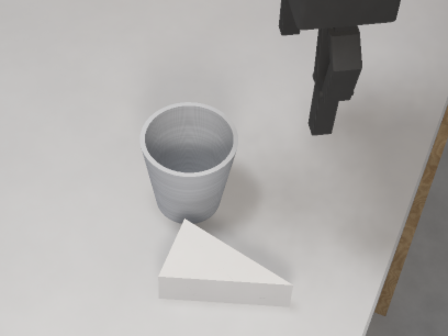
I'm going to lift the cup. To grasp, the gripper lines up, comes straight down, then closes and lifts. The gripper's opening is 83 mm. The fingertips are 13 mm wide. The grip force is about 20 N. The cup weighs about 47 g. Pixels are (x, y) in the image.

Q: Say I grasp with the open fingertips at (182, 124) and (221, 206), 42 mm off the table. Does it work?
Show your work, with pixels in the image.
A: Way in: clear.
The fingers overlap it by 29 mm from their tips.
Width at the pads: 69 mm
Once gripped, the pads press on it about 10° from head-on.
Weight: about 47 g
Center of mass: (188, 171), 9 mm horizontally from the middle of where it's gripped
The pads can hold that.
Answer: Yes.
